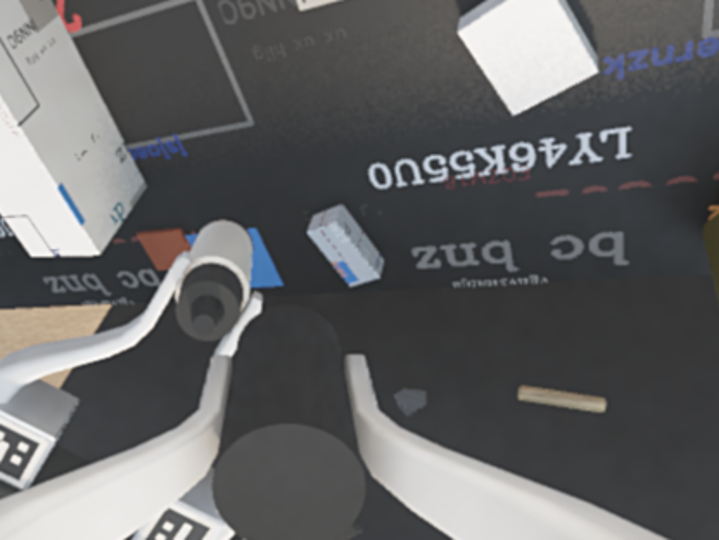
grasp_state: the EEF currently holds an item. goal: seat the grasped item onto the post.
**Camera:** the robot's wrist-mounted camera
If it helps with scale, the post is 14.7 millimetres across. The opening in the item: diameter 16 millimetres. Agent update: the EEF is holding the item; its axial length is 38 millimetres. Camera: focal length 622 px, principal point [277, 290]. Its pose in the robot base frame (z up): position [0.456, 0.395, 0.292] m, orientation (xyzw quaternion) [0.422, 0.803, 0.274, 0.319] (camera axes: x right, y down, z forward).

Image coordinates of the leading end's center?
[288, 352]
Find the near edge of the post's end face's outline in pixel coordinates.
[204, 314]
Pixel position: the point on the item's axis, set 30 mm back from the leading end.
[288, 452]
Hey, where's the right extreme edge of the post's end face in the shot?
[214, 326]
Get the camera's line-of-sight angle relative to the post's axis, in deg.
21 degrees
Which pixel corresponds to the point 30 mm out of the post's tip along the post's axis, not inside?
[185, 393]
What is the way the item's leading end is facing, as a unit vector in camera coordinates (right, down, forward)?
[0.01, -0.35, 0.94]
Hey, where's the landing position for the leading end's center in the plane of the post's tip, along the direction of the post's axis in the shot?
[285, 327]
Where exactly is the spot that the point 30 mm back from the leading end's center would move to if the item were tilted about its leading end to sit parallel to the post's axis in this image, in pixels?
[297, 440]
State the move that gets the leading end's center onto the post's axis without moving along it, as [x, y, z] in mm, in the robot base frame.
[6.3, -14.0, 4.5]
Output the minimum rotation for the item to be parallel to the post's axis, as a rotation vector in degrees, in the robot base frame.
[0, -4, 0]
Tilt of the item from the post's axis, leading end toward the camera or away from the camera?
toward
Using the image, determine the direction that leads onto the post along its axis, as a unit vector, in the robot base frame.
[0.58, 0.00, -0.82]
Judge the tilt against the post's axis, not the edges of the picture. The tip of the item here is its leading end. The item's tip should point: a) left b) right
a
